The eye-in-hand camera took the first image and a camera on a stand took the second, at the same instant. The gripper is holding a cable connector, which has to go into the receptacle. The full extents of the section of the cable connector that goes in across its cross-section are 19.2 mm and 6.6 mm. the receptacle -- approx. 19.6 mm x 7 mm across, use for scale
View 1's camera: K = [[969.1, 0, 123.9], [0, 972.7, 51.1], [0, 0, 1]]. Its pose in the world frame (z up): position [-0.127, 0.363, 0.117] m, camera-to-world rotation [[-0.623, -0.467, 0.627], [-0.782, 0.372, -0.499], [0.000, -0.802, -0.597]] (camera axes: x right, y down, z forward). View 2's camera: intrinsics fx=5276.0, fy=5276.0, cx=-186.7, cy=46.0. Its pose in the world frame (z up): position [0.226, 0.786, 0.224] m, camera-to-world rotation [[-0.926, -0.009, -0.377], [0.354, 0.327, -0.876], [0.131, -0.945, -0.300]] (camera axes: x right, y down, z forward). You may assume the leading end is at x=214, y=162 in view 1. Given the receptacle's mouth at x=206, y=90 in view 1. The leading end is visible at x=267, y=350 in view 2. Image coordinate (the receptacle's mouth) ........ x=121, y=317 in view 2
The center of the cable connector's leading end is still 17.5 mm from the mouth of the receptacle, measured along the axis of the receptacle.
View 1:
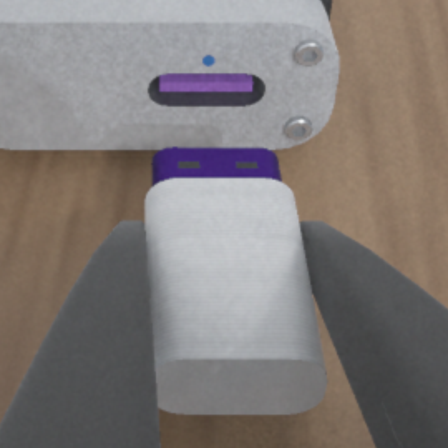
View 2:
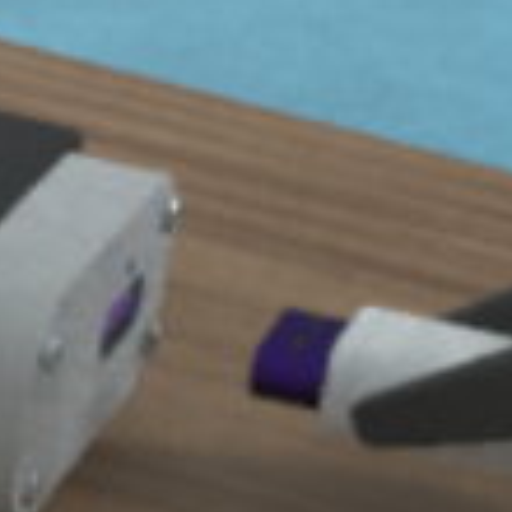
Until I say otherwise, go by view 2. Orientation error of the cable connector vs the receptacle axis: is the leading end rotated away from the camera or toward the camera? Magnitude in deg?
0°

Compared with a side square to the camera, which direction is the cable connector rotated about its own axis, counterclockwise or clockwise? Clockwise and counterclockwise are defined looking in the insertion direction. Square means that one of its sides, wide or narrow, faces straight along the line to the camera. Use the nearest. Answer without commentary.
Counterclockwise

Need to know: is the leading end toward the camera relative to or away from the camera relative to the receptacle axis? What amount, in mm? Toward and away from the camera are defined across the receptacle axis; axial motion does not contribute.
0 mm
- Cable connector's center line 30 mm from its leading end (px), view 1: x=231, y=325
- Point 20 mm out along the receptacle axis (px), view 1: x=215, y=174
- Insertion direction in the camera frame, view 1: [0.00, -0.60, 0.80]
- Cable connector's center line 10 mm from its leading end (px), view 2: x=352, y=370
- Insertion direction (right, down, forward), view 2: [-0.94, -0.21, 0.25]
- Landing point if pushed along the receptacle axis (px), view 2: x=121, y=316
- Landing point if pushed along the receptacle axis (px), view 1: x=207, y=89

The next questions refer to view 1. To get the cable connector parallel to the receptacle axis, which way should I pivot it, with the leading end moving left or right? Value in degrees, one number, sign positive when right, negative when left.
0

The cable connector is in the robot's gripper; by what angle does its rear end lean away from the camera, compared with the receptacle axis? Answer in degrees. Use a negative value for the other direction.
0
